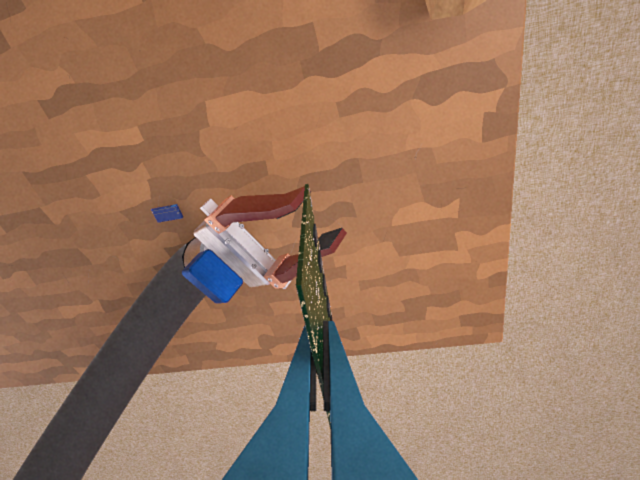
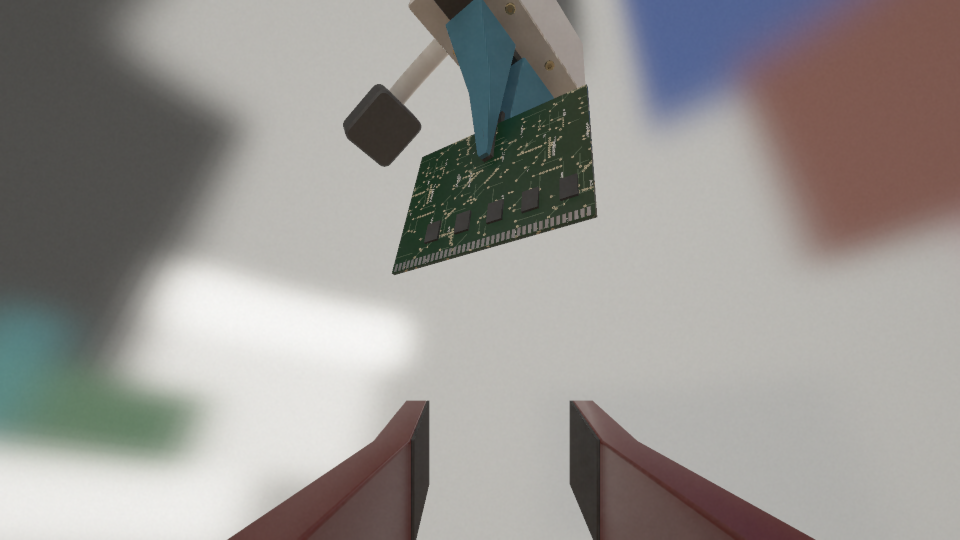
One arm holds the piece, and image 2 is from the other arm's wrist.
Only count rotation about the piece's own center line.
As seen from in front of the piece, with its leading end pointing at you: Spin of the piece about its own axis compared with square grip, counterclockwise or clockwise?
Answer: clockwise
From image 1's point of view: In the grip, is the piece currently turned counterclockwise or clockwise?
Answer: counterclockwise
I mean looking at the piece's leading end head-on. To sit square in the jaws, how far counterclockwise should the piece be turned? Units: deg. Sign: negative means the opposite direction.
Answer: 8
